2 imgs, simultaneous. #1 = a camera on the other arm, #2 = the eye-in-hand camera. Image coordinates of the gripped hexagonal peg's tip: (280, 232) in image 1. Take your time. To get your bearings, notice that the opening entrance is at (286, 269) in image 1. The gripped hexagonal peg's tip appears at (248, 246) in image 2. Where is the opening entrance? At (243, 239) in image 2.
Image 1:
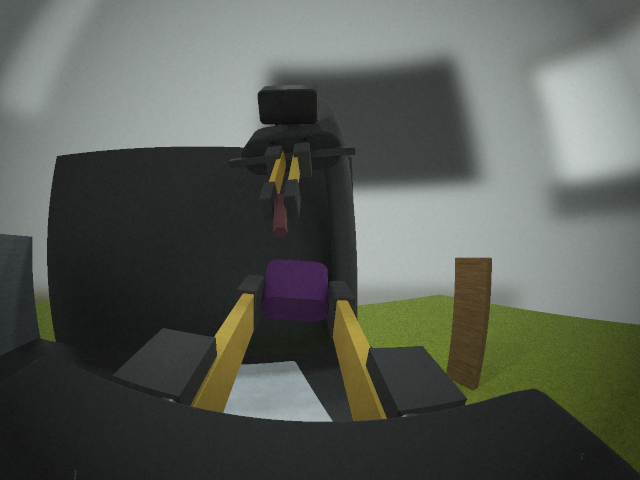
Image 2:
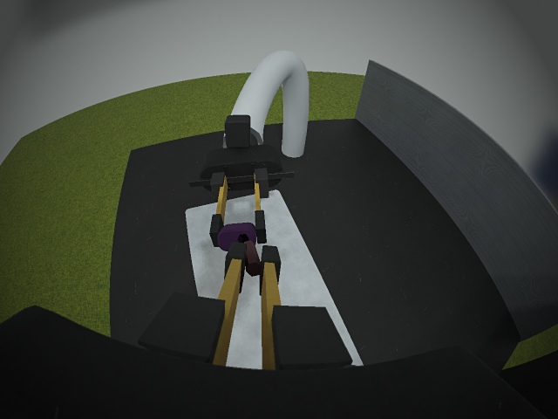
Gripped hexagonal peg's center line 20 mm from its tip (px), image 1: (280, 214)
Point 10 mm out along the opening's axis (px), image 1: (287, 256)
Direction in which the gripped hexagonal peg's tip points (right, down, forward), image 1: [0.11, 0.63, -0.77]
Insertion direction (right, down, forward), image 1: [-0.01, 0.64, -0.77]
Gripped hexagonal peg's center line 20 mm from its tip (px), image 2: (250, 255)
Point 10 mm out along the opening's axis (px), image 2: (242, 242)
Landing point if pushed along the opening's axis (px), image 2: (250, 236)
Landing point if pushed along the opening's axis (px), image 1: (275, 265)

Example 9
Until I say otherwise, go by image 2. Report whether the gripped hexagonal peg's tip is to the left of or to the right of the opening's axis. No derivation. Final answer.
Right

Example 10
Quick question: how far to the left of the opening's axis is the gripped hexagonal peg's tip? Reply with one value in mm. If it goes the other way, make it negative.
-6

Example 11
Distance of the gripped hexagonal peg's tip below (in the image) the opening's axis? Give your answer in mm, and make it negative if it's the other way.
-3

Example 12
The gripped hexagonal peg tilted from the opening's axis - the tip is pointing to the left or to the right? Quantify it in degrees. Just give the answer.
7 degrees left

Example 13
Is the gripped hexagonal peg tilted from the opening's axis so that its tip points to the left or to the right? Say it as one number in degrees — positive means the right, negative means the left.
-7

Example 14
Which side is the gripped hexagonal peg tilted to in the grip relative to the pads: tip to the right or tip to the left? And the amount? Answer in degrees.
7 degrees left

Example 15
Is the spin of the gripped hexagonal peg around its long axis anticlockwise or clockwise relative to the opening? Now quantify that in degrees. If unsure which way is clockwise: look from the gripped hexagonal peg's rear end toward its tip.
7 degrees anticlockwise
